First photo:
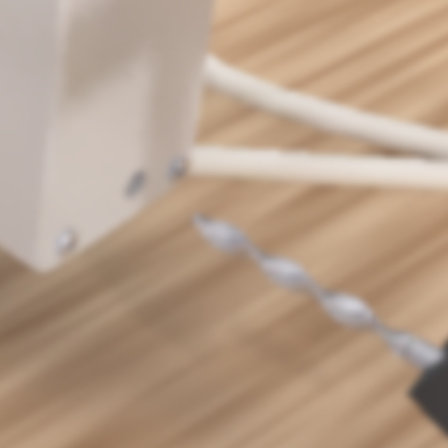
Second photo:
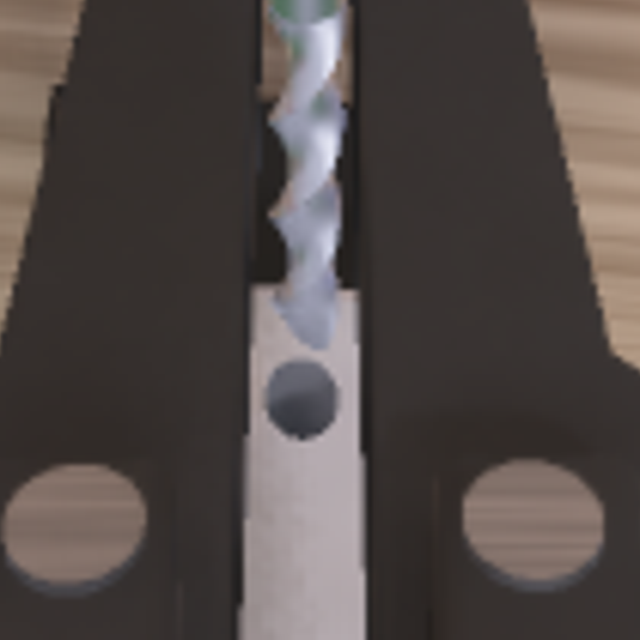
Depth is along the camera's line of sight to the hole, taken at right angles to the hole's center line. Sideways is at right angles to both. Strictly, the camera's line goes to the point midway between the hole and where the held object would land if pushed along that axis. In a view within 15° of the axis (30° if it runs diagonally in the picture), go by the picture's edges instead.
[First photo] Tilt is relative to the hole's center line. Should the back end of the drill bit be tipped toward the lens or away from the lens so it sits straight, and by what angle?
Toward the lens, 11°
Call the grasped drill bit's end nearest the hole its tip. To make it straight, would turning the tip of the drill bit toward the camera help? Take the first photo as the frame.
No
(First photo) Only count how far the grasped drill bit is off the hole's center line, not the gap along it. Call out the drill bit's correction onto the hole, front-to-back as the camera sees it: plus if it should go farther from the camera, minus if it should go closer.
-1.9 mm
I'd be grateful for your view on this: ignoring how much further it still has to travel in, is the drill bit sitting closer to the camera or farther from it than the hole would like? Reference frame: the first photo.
farther
